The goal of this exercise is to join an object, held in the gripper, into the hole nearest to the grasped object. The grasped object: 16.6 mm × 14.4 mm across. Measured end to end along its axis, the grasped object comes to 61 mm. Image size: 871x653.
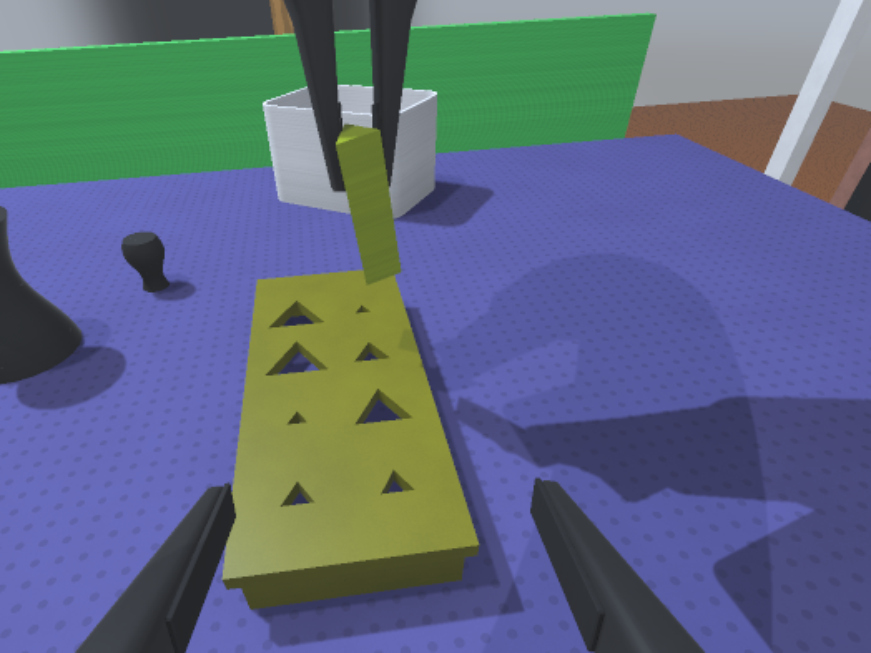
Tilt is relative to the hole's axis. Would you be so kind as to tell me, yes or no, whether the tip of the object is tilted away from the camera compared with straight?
Yes
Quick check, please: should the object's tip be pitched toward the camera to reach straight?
Yes
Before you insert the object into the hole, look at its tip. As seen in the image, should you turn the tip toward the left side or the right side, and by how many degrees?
The left side, 7 degrees
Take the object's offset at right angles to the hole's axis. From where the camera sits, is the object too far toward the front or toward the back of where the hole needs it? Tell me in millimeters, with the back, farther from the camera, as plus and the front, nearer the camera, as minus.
+8.9 mm
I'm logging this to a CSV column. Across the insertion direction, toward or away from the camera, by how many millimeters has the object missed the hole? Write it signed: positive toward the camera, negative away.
-8.9
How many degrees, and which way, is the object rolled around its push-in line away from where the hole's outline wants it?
14° counterclockwise.
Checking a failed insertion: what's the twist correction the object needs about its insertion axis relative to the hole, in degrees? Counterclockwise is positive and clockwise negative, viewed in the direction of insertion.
-14°
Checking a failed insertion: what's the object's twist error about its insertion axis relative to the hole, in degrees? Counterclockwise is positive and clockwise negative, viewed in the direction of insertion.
14°
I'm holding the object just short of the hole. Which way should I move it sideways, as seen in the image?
Left.
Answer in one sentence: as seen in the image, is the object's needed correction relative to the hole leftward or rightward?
Its needed correction is leftward.
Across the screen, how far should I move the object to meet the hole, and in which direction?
6.0 mm to the left
